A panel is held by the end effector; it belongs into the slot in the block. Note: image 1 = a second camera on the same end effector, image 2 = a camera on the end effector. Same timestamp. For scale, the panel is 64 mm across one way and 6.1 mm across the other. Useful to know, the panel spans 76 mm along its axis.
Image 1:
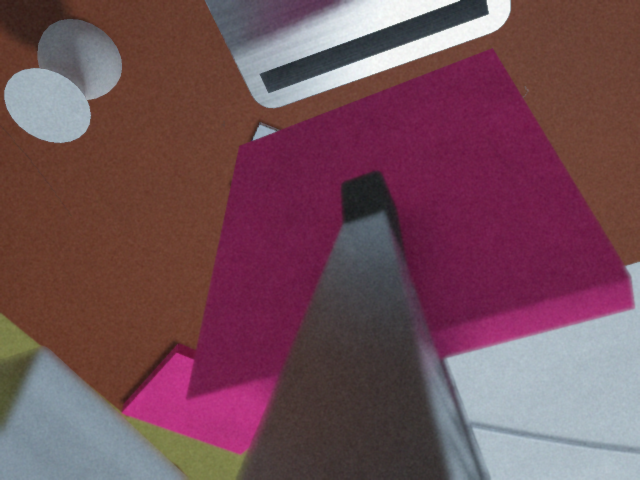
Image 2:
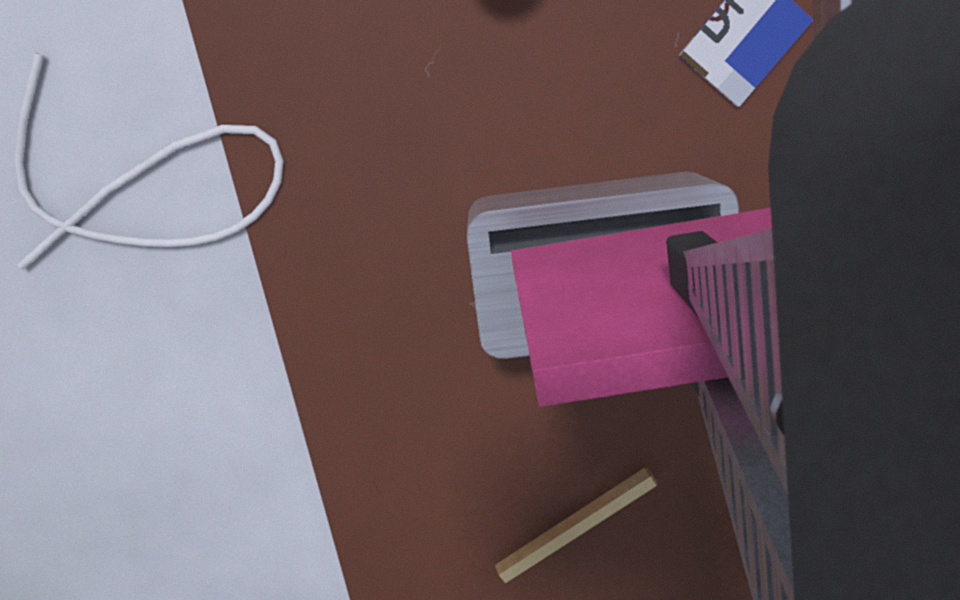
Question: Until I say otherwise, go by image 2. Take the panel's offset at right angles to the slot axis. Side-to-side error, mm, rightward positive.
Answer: 4.8 mm
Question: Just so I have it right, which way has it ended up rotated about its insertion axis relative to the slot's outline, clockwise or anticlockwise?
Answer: Anticlockwise
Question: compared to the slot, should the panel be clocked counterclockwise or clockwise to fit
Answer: clockwise
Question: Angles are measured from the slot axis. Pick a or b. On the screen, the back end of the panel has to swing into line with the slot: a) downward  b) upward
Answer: b
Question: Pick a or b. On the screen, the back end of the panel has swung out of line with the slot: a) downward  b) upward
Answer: a
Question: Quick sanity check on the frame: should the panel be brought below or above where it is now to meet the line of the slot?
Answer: Below
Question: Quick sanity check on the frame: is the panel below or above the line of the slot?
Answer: Above
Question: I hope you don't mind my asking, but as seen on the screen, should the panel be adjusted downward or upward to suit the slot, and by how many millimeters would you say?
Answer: Downward, 2.4 mm
